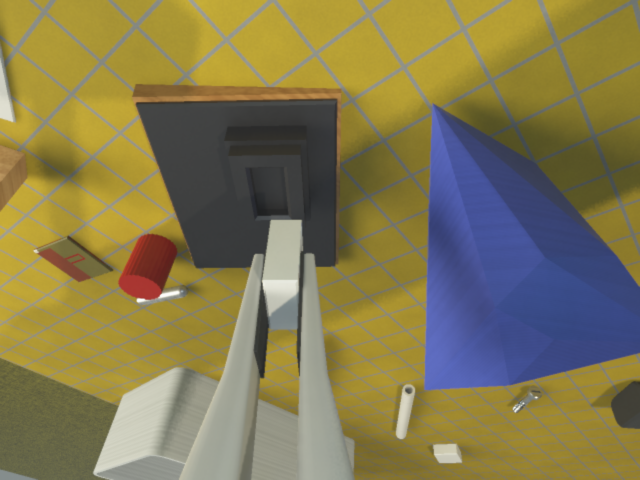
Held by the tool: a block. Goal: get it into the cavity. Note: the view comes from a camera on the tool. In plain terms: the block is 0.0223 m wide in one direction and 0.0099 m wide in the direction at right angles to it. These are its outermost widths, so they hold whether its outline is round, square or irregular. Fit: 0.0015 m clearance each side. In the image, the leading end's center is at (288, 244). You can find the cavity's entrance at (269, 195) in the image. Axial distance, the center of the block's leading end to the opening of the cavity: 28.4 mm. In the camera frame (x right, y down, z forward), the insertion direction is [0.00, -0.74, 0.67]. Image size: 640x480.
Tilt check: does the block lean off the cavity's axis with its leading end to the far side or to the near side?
far side

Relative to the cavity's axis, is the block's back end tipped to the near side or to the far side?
near side

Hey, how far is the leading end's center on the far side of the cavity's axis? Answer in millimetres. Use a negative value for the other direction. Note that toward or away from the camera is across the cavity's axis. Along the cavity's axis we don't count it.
-4

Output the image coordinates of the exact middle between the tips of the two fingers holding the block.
(286, 267)

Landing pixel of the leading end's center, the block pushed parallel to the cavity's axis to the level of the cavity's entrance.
(291, 188)

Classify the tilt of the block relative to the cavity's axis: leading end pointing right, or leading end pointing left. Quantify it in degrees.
right, 1°

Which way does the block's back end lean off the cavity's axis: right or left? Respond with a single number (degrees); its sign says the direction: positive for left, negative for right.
1

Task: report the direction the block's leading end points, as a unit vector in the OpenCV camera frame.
[0.01, -0.66, 0.75]

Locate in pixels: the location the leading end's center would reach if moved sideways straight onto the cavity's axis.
(263, 250)

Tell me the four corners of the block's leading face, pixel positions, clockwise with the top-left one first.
(273, 220), (299, 220), (302, 265), (278, 266)
